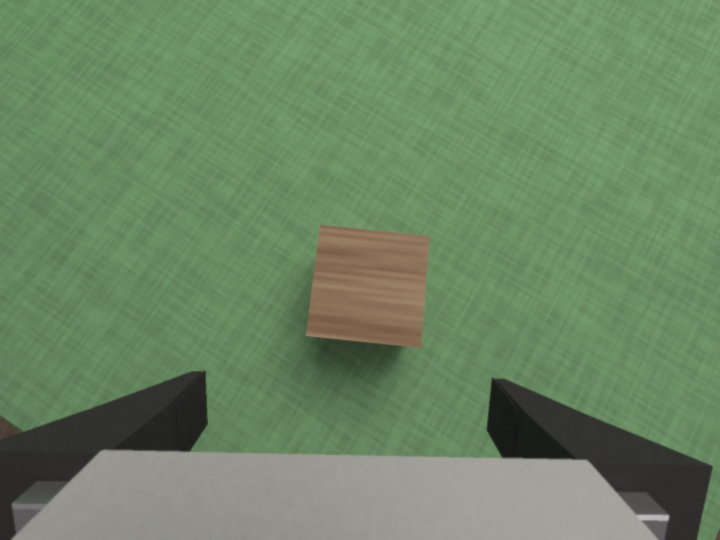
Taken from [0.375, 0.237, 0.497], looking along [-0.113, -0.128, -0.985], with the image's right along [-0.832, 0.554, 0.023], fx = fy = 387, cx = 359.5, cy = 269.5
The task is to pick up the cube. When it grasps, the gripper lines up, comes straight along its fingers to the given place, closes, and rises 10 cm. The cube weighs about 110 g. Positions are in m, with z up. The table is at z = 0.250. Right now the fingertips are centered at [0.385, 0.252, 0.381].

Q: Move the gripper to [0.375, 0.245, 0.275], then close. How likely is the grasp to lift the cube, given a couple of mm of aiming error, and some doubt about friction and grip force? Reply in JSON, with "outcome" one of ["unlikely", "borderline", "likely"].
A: {"outcome": "borderline"}

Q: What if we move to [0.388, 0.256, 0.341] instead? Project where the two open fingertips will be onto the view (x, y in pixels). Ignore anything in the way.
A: [245, 396] and [453, 401]

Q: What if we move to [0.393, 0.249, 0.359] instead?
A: [208, 392] and [444, 397]

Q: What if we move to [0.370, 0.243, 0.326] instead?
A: [274, 341] and [459, 345]

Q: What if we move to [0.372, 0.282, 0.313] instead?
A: [322, 415] and [500, 419]

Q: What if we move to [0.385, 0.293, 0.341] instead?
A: [302, 476] and [516, 480]

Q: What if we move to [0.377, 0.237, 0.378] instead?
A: [211, 337] and [479, 344]

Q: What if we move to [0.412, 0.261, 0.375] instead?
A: [151, 475] and [427, 480]

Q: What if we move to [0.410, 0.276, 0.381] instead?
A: [172, 530] and [470, 535]
